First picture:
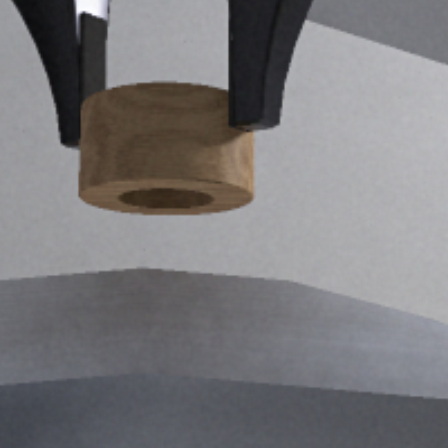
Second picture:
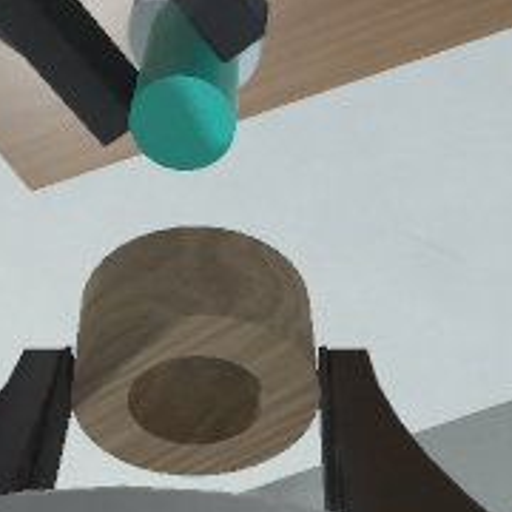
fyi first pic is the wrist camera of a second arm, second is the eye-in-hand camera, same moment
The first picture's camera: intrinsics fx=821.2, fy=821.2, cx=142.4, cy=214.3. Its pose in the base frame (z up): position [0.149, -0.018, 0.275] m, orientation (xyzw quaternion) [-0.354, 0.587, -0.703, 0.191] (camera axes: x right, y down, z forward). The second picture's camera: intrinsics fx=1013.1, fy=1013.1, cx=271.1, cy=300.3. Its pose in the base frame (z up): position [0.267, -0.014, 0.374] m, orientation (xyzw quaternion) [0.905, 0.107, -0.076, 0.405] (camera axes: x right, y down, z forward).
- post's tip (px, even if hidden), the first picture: [142, 389]
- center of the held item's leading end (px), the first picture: [165, 199]
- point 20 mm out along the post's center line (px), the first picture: [142, 263]
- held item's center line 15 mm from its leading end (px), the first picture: [167, 117]
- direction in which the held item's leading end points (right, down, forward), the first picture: [-0.02, 0.98, -0.19]
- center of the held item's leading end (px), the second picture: [196, 311]
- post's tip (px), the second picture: [182, 124]
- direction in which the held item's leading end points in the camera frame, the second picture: [-0.06, -0.70, 0.71]
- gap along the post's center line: 31 mm
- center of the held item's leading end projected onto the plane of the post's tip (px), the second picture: [207, 188]
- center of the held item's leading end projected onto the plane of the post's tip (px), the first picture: [166, 380]
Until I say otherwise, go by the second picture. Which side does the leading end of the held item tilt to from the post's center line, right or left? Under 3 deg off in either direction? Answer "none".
left
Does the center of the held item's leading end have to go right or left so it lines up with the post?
left
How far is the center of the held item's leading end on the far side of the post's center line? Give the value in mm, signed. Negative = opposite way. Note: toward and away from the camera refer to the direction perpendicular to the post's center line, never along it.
11
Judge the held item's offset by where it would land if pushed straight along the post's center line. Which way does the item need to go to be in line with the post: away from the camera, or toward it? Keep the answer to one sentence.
It needs to go toward the camera.
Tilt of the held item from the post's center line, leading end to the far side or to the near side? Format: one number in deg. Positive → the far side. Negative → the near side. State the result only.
-6
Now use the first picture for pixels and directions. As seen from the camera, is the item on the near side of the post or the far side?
far
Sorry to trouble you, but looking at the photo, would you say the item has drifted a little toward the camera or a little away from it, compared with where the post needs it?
away
